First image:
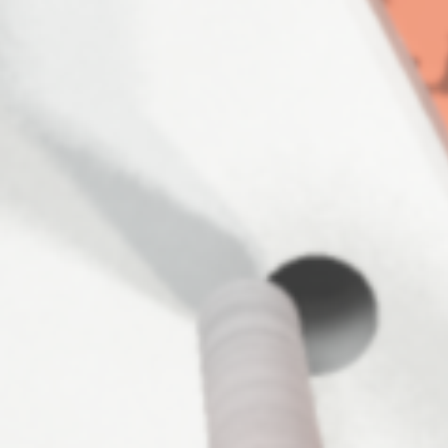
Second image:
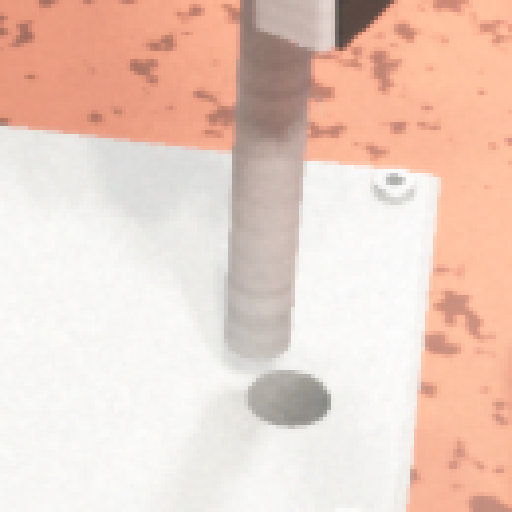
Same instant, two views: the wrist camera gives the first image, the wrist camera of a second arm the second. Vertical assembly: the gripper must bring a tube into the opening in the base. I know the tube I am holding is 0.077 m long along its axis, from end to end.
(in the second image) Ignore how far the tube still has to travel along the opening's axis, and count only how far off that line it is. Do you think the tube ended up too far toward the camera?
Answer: No
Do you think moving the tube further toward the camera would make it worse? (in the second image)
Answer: No
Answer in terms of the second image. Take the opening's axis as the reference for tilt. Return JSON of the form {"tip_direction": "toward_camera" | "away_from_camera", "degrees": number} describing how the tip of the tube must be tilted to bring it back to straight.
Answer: {"tip_direction": "toward_camera", "degrees": 6}
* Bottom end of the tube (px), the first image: [247, 327]
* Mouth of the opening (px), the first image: [316, 315]
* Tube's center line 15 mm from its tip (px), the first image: [259, 410]
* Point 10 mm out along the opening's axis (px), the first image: [318, 357]
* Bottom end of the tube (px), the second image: [258, 335]
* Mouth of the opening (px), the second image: [288, 398]
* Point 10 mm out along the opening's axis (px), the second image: [293, 328]
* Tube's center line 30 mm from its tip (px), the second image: [271, 126]
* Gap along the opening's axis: 6 mm
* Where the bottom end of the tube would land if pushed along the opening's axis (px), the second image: [256, 374]
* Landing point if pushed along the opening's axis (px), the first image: [248, 304]
